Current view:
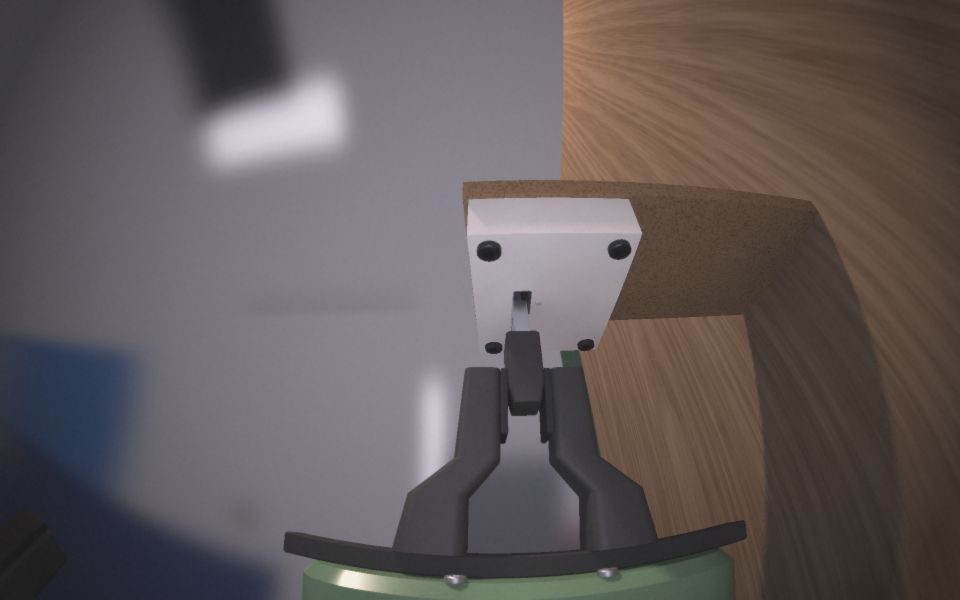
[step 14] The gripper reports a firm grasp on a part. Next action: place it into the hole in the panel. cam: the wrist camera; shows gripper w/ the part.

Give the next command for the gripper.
Swing the part's rear end 3° further from the camera, pivoting on its tip. Twist it 3° anticlockwise, as seen from its rear end. Move the part 1.3 mm to the right and 3.9 mm nearer to the camera. Then push it straight in.
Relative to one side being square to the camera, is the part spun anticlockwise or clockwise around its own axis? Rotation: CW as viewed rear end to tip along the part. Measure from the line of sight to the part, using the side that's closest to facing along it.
Clockwise
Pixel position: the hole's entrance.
(521, 303)
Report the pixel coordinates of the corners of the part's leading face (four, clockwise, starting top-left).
(512, 300), (526, 300), (523, 322), (510, 322)
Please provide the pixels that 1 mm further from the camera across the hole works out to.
1.8
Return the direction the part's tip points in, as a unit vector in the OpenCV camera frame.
[-0.01, -0.78, 0.62]
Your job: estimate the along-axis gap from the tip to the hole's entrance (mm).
0.5 mm
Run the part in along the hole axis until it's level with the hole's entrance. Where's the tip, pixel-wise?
(518, 310)
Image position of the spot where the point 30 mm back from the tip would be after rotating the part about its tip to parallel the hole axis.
(522, 398)
